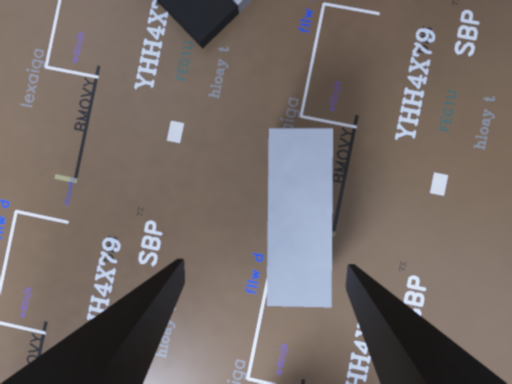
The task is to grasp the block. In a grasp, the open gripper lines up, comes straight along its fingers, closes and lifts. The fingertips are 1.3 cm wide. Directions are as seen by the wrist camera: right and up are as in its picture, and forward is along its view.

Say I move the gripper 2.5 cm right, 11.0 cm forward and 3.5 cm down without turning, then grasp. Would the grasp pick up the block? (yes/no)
yes

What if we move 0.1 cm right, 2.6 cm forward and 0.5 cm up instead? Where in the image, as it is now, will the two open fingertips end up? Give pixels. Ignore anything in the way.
(197, 249) and (333, 253)
